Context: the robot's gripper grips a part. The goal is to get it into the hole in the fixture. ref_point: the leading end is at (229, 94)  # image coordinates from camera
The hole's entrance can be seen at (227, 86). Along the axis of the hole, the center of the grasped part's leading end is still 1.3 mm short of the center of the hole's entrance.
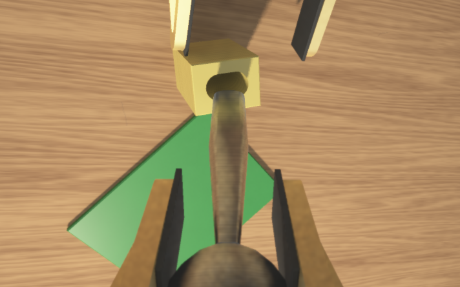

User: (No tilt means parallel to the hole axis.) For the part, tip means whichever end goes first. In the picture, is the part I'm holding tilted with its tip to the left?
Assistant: No

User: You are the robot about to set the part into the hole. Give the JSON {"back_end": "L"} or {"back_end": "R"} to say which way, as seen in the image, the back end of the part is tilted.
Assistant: {"back_end": "L"}

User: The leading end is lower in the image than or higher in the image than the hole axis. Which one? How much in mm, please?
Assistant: Lower, 3 mm

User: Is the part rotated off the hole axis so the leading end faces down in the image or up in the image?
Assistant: Up

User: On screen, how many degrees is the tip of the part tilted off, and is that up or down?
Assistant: 4.9°, up

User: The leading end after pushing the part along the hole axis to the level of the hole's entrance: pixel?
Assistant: (228, 93)

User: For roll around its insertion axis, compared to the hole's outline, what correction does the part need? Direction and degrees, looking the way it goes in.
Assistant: Counterclockwise 3.5°

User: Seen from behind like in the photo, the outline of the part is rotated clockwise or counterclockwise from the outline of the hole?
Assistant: clockwise

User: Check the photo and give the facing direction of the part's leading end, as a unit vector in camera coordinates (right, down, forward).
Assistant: [-0.02, -0.44, 0.90]
